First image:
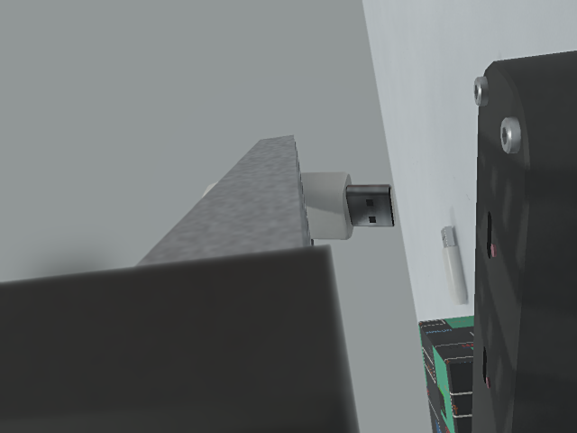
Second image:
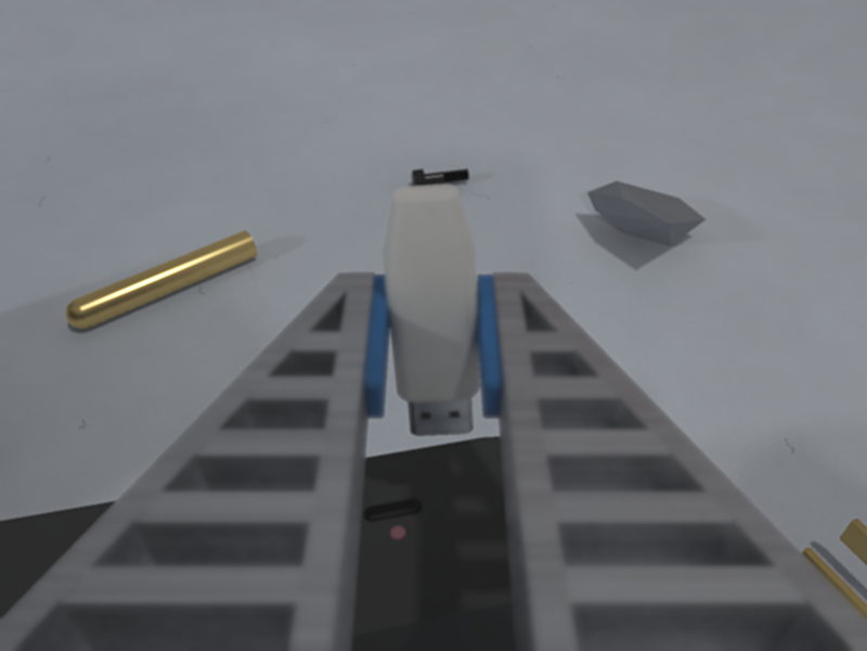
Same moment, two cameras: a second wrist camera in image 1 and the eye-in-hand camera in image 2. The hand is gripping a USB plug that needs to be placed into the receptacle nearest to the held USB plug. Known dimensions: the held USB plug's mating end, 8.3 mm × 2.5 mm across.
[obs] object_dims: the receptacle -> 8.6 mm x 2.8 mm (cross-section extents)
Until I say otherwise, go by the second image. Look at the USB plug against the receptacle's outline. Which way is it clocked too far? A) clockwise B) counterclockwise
A
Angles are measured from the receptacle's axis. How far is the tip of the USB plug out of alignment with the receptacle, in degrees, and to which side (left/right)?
2 degrees, right
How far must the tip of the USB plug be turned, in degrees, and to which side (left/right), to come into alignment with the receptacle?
2 degrees, left
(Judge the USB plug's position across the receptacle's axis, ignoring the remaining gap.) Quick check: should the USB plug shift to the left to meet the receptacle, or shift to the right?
It should shift to the left.
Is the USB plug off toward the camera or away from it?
away
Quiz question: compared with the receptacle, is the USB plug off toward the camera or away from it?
Away from it
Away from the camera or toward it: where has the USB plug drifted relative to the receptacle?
Away from it
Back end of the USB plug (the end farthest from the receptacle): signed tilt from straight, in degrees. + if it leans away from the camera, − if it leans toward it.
10°
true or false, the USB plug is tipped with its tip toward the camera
true
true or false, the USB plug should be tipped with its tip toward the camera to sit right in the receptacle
false
